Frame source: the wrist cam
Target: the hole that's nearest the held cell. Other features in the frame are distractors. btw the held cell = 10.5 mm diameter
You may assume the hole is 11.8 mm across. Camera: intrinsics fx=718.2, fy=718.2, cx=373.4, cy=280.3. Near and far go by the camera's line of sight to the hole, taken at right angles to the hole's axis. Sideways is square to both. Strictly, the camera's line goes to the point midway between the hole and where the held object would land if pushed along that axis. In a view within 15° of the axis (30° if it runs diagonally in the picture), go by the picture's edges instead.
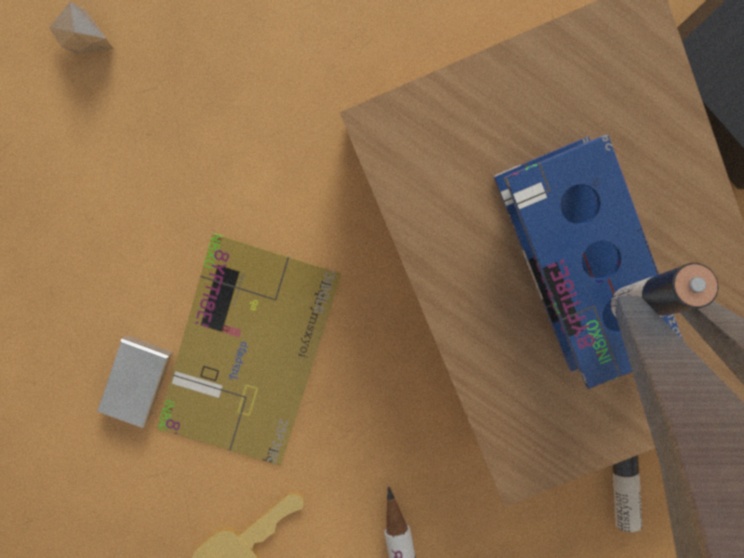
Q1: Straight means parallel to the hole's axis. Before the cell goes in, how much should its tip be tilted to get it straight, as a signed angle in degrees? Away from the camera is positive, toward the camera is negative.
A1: -9°
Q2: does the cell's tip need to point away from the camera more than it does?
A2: no
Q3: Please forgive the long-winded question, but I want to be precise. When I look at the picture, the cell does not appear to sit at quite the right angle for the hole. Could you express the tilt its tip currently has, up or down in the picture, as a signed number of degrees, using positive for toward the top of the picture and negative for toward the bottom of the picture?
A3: -15°
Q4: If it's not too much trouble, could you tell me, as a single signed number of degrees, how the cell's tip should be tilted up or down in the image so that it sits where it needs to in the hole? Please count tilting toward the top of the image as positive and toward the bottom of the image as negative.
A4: +15°
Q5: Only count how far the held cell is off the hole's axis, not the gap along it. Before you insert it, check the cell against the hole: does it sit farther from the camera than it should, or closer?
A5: Closer
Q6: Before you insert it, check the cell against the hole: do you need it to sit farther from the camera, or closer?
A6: Farther
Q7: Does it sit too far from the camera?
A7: No.
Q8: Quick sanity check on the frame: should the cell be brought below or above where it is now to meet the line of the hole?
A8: Below
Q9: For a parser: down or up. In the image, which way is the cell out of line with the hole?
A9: up
